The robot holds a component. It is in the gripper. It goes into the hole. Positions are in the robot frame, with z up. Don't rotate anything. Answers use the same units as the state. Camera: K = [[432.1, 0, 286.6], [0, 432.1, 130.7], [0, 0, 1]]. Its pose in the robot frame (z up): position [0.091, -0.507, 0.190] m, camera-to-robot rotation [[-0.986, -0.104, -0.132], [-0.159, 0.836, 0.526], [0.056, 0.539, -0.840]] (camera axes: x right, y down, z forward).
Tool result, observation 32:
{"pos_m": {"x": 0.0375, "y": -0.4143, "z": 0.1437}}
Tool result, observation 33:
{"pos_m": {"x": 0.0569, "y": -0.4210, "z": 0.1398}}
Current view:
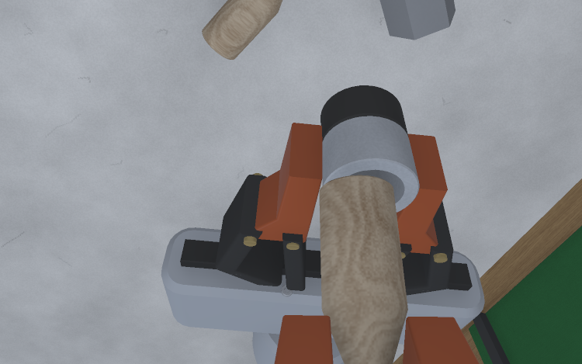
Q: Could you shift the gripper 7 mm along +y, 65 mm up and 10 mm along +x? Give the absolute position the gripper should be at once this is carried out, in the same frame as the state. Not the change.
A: {"x": 0.0669, "y": -0.4140, "z": 0.2048}

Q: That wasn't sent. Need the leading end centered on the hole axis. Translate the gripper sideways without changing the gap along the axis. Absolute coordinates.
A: {"x": 0.0488, "y": -0.4104, "z": 0.1380}
